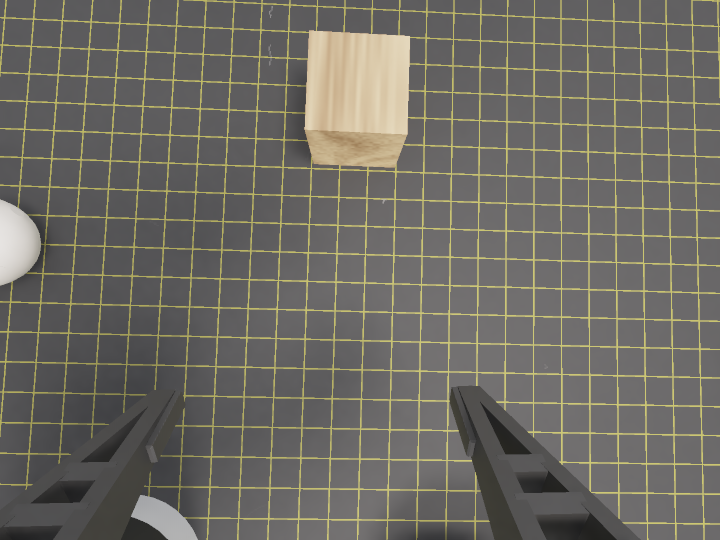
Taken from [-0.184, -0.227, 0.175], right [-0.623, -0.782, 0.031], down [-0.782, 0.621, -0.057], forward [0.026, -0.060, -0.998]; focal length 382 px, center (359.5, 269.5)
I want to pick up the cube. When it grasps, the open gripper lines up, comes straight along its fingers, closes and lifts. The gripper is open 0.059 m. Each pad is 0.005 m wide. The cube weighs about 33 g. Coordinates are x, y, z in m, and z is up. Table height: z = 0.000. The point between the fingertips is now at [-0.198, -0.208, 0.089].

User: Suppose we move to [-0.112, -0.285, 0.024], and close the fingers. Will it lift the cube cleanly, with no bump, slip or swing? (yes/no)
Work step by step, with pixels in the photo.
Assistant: Open fingertips: [276, 64] and [420, 66]
Their height above the table: 0.024 m
Way in: clear.
The fingers overlap it by 0.017 m from their tips.
Width at the pads: 0.037 m
Once gripped, the pads press on it head-on.
Weight: about 33 g
Center of mass: [356, 106]
The pads can hold that.
Answer: yes

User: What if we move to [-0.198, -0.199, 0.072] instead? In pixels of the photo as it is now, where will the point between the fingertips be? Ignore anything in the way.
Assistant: [297, 399]
